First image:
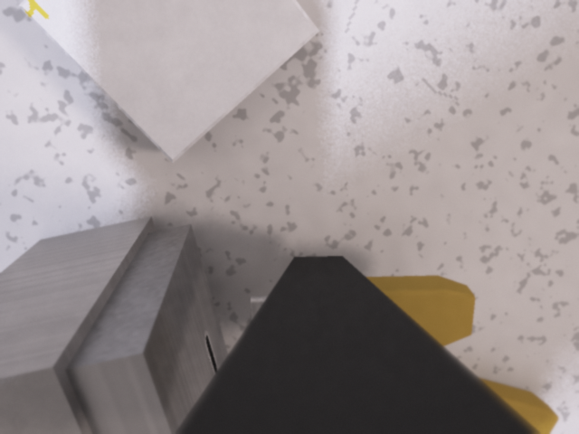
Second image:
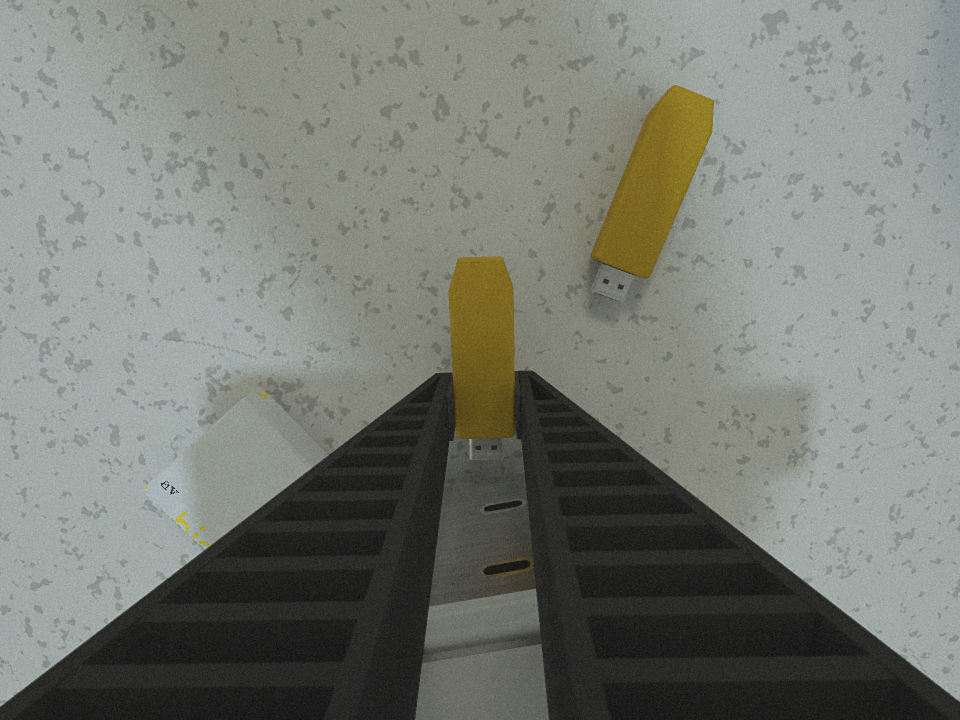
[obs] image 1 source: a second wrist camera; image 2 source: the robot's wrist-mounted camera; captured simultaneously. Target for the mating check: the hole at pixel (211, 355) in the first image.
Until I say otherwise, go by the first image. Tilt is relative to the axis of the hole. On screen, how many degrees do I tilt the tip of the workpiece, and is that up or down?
11°, down
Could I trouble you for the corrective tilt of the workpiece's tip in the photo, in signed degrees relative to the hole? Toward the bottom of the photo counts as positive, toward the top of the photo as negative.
+11°
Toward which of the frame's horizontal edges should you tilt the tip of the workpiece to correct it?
Toward the bottom edge
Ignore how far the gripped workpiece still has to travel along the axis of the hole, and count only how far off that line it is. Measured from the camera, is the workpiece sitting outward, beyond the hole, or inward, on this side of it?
Outward
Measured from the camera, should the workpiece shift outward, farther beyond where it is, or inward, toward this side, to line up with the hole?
Inward
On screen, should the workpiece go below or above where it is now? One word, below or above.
below
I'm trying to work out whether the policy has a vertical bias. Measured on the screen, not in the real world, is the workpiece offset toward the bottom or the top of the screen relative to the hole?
Top
